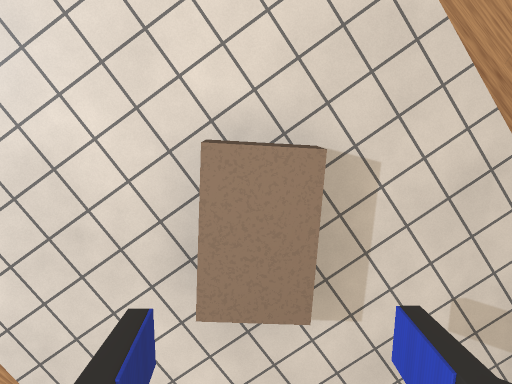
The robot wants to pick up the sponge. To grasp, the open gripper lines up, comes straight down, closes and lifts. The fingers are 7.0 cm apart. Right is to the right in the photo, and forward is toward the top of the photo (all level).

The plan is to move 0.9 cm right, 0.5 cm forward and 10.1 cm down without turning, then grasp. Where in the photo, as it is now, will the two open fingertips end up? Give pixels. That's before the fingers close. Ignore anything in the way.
(212, 223) and (337, 223)

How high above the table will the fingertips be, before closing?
0.4 cm

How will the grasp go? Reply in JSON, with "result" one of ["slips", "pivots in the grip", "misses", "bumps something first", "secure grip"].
{"result": "bumps something first"}
